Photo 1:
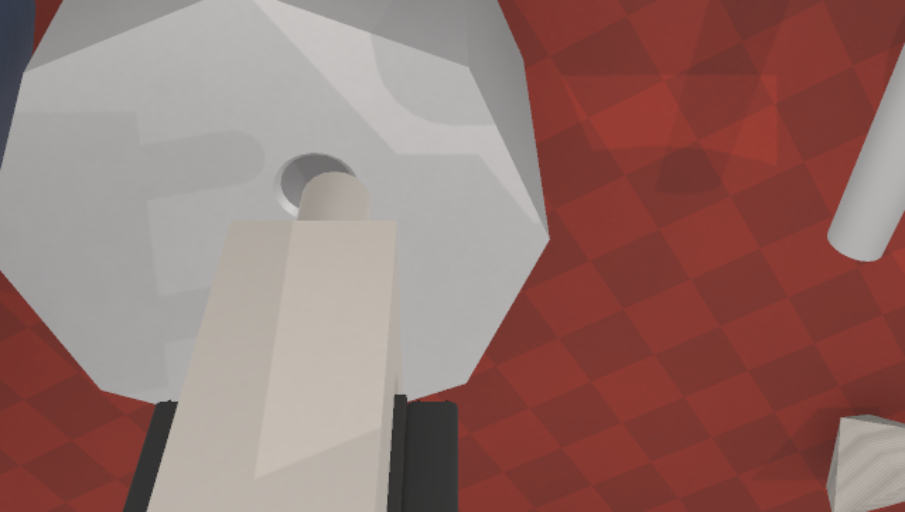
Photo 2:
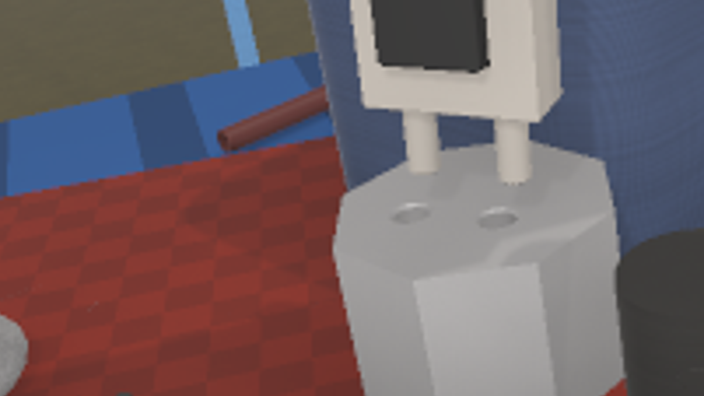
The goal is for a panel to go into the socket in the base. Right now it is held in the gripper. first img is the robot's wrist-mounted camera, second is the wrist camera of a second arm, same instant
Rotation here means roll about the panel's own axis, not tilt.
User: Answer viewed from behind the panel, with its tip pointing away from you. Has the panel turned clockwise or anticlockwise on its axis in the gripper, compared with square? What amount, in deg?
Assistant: 0.0°
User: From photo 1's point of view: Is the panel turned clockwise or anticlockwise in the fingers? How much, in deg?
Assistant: 0.0°
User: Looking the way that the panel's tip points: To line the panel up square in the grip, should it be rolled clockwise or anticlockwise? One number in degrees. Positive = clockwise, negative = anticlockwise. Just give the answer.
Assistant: 0.0
